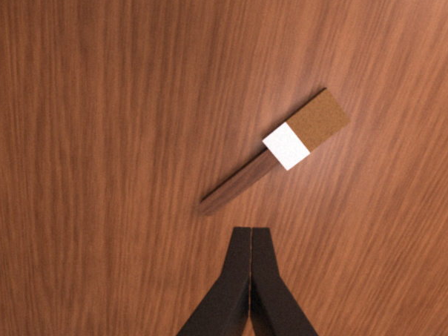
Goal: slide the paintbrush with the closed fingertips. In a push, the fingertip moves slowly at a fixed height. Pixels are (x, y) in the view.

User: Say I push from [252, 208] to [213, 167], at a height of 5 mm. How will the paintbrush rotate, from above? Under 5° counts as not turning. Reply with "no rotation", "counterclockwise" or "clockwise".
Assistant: clockwise
